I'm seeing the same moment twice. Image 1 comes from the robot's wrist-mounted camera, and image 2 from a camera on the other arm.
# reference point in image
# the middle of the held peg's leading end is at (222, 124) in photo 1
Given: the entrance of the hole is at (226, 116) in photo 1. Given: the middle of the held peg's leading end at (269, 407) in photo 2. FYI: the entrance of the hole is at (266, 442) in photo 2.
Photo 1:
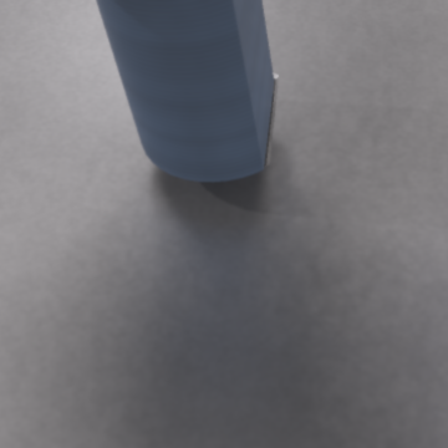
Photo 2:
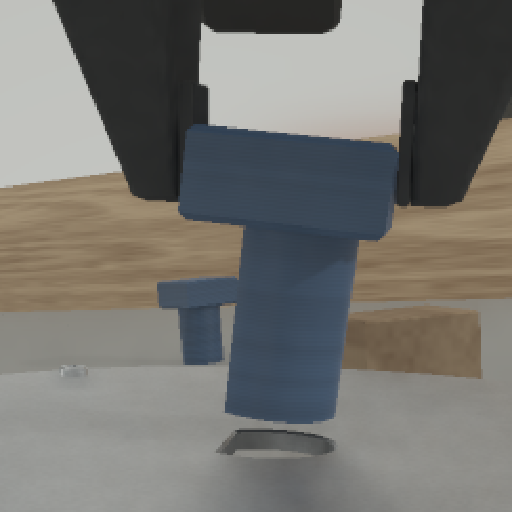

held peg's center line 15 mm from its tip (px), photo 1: (198, 14)
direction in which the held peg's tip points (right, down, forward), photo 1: [0.07, 0.57, 0.82]
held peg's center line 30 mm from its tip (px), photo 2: (294, 206)
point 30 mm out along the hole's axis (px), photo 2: (273, 236)
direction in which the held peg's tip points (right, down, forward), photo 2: [-0.10, 0.95, 0.28]
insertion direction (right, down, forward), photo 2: [-0.02, 0.97, 0.25]
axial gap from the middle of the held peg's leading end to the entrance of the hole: 4 mm
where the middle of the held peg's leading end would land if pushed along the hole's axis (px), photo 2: (268, 434)
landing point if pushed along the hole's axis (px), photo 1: (225, 150)
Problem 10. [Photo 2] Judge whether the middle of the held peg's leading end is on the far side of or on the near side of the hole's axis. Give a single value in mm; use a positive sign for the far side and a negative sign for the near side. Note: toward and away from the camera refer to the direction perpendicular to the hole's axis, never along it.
6
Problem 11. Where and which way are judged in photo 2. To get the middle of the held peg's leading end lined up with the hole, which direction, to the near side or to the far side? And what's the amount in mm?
near side, 6 mm
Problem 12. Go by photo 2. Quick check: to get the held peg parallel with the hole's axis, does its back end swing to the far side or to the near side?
far side
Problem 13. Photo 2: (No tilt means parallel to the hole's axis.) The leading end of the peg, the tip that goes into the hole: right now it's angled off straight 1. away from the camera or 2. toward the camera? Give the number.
1
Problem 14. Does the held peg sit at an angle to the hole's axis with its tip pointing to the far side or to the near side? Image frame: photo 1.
near side
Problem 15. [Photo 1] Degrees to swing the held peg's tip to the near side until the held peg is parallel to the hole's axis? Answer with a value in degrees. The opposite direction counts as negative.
-2
